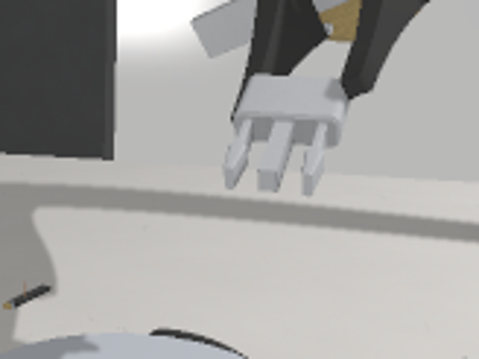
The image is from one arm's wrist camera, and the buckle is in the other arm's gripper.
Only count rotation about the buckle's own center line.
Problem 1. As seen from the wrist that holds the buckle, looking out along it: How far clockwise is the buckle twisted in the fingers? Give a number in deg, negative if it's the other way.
-25
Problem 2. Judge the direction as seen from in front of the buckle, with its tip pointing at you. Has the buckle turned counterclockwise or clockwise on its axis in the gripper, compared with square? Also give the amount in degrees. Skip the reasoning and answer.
Clockwise, 25 deg
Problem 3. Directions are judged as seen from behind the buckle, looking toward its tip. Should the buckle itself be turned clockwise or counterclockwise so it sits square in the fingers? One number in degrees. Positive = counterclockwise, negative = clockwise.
-25
